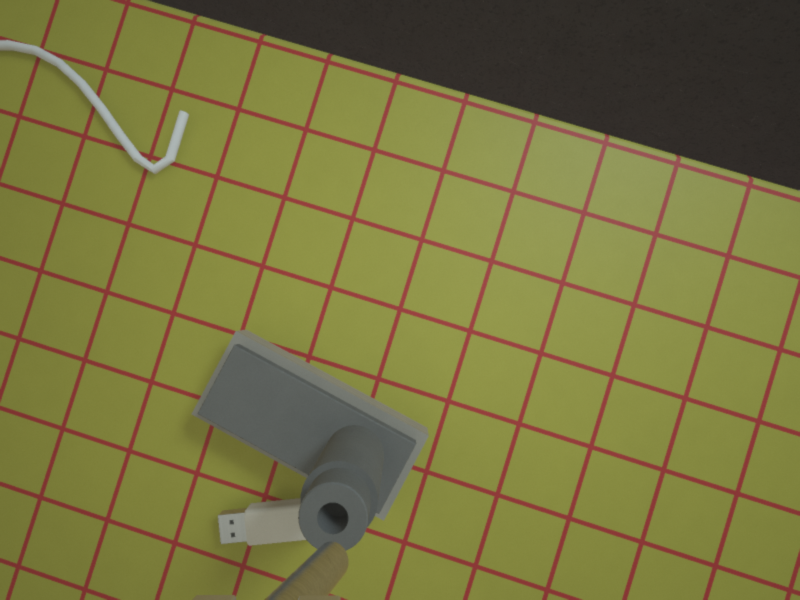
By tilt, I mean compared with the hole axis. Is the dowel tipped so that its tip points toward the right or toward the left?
Its tip points toward the right.

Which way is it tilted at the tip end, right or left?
right

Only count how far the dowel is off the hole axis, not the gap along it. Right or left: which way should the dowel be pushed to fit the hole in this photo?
It should be pushed to the left.

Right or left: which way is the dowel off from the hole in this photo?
It's off to the right.

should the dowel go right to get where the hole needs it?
no

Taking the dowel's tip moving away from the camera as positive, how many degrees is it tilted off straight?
5°

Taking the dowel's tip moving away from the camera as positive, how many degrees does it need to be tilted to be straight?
-5°
